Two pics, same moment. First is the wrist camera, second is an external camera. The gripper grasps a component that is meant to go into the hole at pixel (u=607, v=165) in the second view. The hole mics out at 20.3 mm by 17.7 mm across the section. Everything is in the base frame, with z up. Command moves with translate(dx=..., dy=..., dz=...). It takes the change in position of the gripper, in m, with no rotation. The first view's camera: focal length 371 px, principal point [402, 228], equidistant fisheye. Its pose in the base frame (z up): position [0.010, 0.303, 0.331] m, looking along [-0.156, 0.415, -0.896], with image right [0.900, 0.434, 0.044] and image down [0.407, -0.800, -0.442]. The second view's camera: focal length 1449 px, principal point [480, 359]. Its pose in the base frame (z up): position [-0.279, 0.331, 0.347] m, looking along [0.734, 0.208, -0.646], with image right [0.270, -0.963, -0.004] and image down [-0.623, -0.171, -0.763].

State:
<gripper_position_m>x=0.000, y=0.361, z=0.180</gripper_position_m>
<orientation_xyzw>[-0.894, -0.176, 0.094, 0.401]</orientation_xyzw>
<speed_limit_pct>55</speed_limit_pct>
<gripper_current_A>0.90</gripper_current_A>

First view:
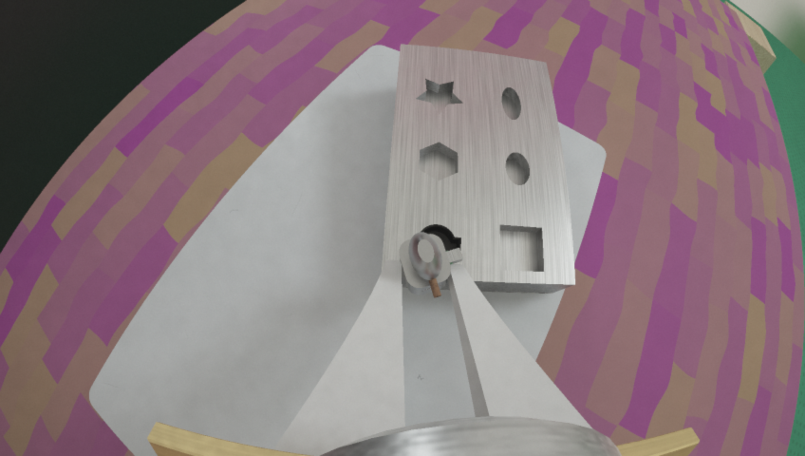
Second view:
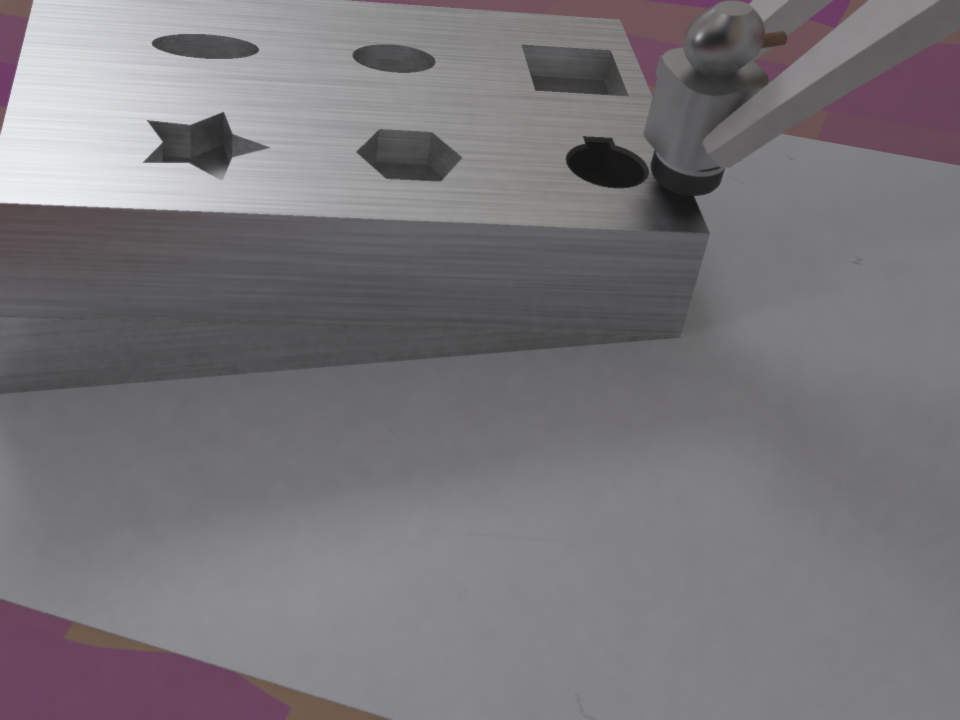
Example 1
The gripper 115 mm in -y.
translate(dx=0.000, dy=-0.115, dz=0.000)
